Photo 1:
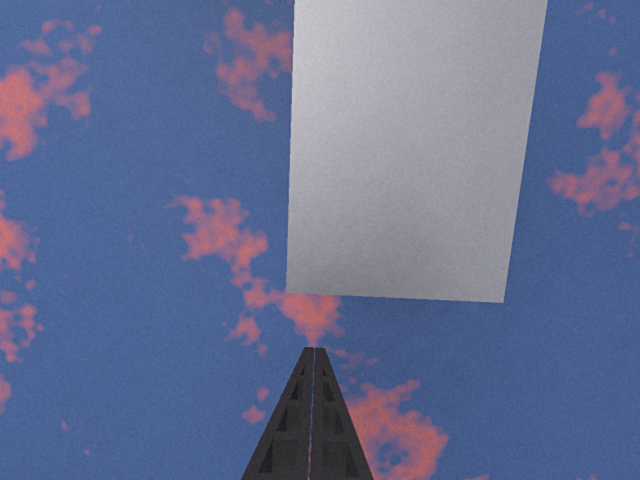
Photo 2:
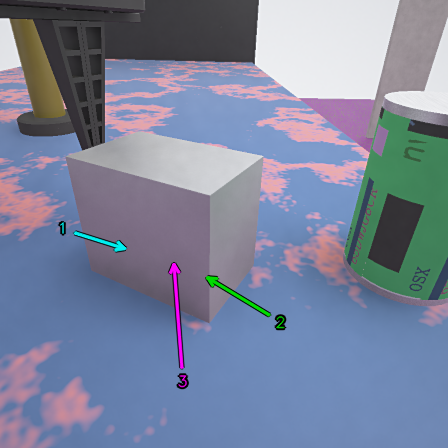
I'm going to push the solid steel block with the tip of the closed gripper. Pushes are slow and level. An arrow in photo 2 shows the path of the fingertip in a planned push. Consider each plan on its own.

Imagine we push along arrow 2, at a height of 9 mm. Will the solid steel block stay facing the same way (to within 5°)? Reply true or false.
true

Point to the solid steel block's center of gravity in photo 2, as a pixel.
[170, 217]

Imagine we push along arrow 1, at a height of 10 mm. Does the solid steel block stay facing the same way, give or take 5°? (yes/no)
yes
